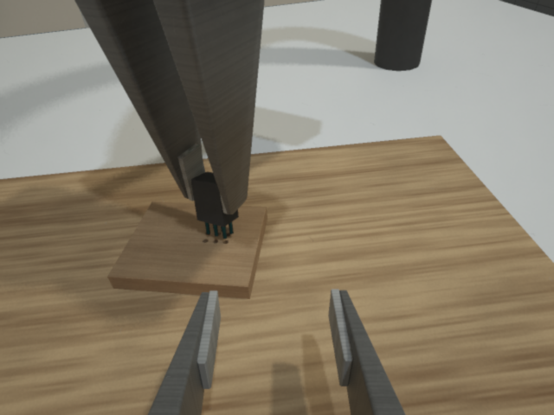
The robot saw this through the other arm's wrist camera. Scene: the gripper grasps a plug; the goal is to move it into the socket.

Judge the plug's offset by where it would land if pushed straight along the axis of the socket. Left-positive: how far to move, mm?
2 mm

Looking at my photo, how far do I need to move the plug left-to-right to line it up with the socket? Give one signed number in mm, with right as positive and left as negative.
-2 mm

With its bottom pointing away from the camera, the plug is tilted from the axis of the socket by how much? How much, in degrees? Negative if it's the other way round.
-15

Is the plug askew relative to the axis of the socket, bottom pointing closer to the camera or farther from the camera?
closer

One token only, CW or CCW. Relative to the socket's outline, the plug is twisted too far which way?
CW

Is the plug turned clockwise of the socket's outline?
Yes.

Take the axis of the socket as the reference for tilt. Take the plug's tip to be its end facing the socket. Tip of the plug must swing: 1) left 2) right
2

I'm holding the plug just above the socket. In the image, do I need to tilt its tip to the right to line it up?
Yes
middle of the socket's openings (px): (216, 237)
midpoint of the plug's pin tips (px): (219, 233)
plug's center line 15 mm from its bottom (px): (216, 205)
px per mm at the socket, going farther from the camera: 1.4
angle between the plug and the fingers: 15°
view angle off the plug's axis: 62°
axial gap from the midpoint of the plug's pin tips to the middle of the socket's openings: 2 mm
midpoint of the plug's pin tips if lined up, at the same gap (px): (216, 233)
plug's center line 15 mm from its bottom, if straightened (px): (215, 209)
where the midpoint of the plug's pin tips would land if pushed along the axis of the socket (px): (220, 236)
